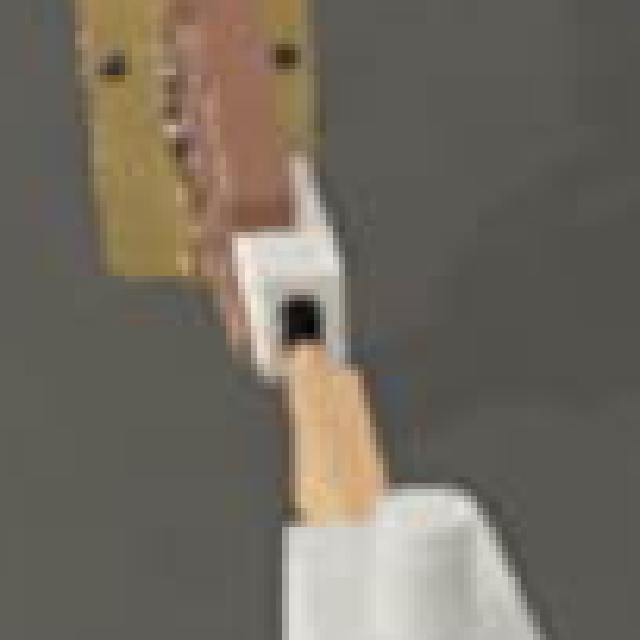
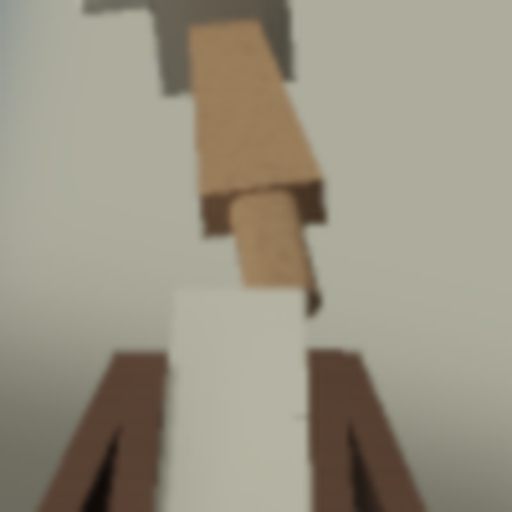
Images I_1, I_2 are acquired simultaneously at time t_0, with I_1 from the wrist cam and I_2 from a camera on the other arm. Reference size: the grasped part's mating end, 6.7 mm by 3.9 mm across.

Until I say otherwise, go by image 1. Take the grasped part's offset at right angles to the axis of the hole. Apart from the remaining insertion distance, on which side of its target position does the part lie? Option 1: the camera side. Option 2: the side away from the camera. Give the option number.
2
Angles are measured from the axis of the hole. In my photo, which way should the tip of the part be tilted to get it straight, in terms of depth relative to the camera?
Toward the camera
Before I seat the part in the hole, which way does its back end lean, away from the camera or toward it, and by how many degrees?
Toward the camera, by 6.9 degrees.
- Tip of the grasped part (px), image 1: x=307, y=375
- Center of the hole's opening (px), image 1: x=301, y=326
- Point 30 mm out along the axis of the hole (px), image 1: x=339, y=469
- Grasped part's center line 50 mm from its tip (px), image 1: x=373, y=585
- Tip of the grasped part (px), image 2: x=285, y=306
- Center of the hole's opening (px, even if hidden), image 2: x=240, y=328
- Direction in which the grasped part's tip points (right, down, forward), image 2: [0.14, 0.49, -0.86]
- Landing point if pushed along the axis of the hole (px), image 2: x=285, y=328
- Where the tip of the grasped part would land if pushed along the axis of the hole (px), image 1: x=304, y=361
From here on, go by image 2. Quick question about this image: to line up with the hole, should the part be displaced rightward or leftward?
It should be displaced leftward.
